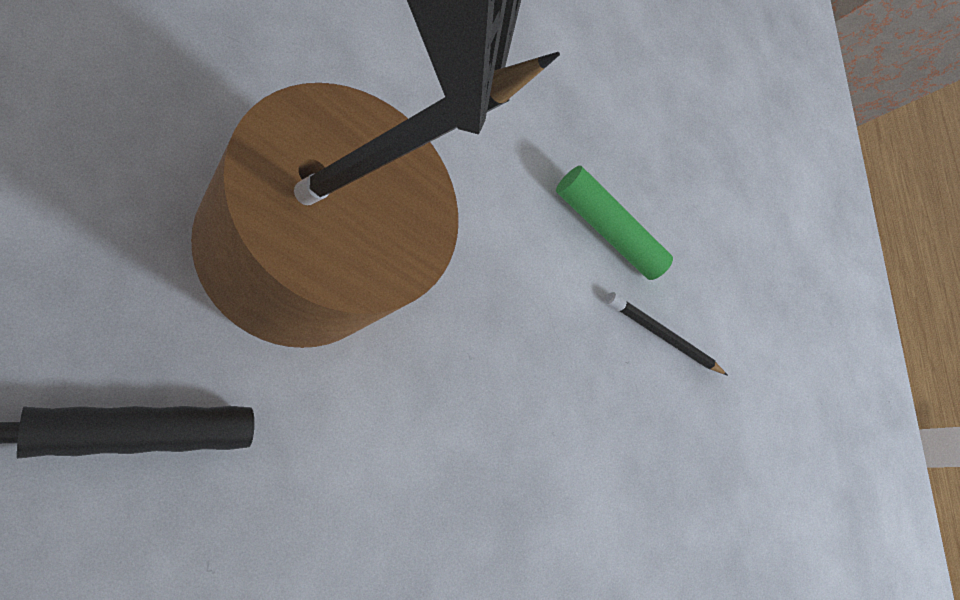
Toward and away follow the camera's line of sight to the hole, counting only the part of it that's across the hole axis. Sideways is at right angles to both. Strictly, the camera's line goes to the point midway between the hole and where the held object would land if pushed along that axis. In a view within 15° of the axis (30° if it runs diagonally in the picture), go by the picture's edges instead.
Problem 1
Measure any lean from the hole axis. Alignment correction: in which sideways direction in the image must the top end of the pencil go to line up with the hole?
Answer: Left

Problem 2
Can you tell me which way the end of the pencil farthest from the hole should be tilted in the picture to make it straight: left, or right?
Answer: Left

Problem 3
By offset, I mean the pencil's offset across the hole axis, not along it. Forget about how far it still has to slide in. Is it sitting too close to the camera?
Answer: Yes

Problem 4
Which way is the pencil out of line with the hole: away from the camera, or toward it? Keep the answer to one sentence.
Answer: It is out of line toward the camera.

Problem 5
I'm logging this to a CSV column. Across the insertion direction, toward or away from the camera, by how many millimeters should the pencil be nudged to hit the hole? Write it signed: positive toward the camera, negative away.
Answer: -9
